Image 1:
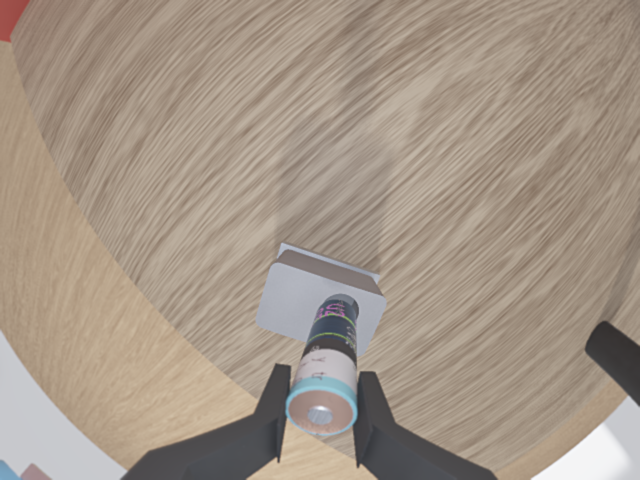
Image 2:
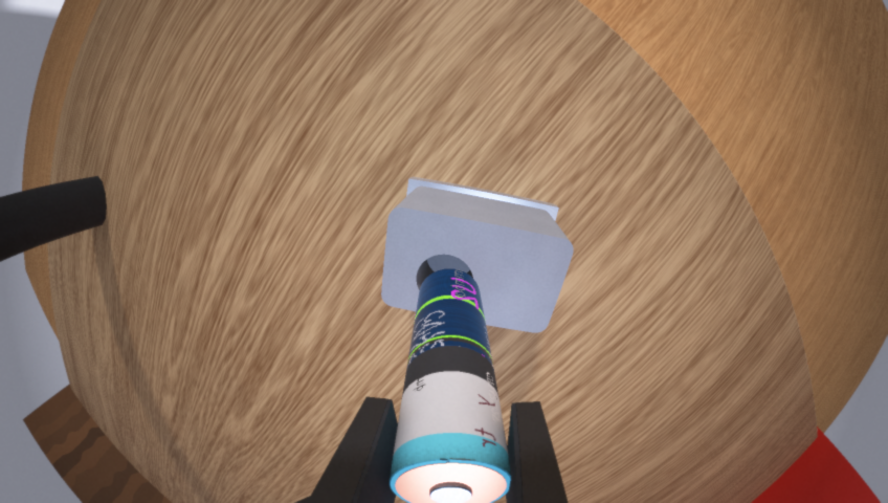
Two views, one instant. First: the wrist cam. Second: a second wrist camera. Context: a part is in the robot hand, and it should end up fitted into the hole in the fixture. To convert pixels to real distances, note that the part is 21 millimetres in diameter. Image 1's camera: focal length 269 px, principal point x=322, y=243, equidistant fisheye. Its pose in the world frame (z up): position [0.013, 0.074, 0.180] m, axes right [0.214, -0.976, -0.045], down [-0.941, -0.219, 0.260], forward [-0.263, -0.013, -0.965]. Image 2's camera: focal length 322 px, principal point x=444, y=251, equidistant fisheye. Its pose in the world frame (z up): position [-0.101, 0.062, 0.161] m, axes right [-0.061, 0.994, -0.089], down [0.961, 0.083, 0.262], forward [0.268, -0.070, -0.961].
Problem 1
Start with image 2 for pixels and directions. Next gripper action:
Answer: Tilt the part's rear end 5.4 degrees left, pivoting on its tip. Move the part 0.0028 m left. Then slide it straight in.
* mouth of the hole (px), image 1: x=339, y=311
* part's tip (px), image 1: x=335, y=317
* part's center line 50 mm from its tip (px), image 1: x=326, y=374
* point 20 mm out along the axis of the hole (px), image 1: x=342, y=327
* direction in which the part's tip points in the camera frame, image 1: [0.11, -0.15, 0.98]
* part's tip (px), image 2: x=449, y=296
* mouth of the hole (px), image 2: x=444, y=281
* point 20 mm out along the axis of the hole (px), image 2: x=437, y=309
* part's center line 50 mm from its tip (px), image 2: x=450, y=408
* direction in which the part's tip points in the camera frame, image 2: [0.01, -0.36, 0.93]
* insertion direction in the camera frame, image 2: [0.11, -0.37, 0.92]
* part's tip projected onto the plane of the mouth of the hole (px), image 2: x=452, y=282
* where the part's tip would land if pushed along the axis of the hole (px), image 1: x=335, y=310
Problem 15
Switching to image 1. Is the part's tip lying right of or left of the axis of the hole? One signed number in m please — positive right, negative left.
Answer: -0.0025
